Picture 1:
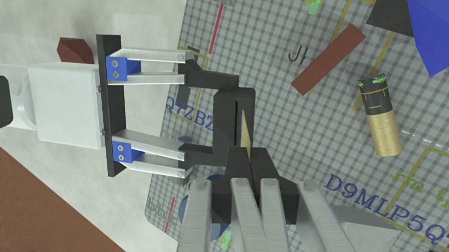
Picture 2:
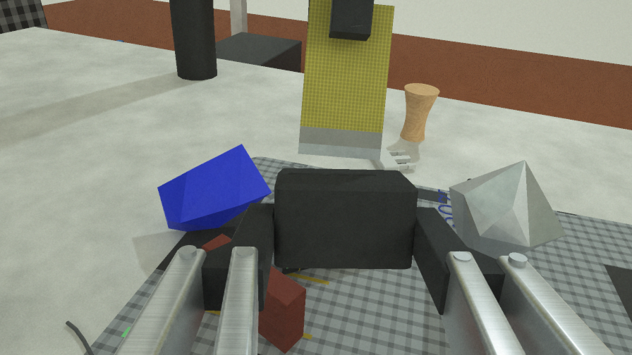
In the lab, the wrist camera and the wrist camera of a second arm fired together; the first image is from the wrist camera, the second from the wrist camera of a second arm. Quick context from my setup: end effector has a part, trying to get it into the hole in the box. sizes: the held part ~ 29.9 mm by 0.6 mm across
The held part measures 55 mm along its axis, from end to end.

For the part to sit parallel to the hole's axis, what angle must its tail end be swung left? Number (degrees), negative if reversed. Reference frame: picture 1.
9
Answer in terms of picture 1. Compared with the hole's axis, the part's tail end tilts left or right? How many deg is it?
9° right
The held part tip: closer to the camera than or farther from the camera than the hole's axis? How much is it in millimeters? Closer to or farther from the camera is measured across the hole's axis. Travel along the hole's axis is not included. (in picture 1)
1 mm farther
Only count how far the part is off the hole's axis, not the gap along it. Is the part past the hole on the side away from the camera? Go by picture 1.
Yes
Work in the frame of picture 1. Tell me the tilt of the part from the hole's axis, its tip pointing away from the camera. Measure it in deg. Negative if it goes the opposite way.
-1
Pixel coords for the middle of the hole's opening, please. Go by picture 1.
(235, 123)
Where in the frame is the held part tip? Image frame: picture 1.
(241, 130)
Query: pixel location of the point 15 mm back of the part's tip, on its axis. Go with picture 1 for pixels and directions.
(243, 139)
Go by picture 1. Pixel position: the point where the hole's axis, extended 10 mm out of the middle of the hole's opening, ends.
(234, 128)
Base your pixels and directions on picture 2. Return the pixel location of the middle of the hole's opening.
(332, 174)
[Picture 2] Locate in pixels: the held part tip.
(339, 157)
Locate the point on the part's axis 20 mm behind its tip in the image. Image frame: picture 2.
(343, 101)
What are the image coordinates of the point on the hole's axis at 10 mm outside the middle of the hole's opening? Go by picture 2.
(333, 146)
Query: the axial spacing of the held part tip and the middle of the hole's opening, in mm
6
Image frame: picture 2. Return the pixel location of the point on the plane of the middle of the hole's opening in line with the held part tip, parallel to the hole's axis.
(338, 171)
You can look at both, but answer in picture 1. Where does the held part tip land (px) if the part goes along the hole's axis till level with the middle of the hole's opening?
(242, 128)
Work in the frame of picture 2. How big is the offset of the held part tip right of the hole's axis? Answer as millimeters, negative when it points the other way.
2
